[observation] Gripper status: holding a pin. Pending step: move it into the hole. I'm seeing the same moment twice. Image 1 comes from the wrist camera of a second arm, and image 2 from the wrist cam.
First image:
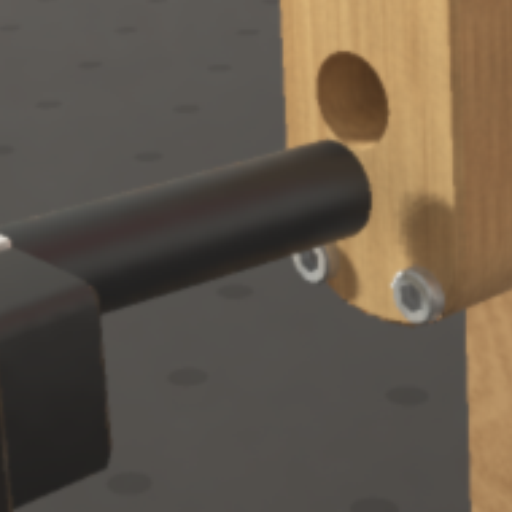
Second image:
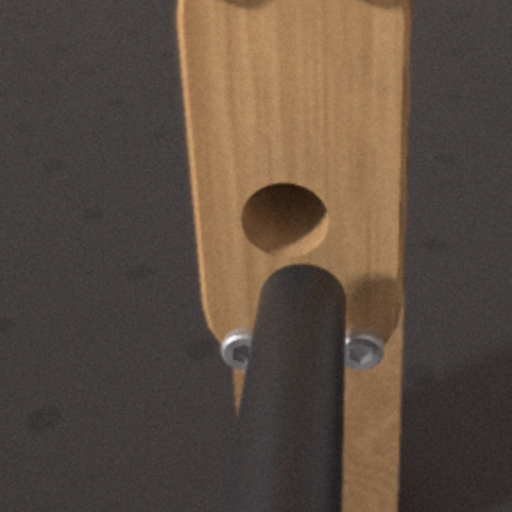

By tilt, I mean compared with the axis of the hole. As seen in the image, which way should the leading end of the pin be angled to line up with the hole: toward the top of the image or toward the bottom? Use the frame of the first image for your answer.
top

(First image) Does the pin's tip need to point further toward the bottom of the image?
No

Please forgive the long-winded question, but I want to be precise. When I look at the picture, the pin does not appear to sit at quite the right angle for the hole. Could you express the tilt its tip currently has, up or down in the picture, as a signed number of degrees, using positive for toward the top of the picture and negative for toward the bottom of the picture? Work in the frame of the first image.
-2.3°

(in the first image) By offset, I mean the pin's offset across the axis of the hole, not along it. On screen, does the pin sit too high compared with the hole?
No
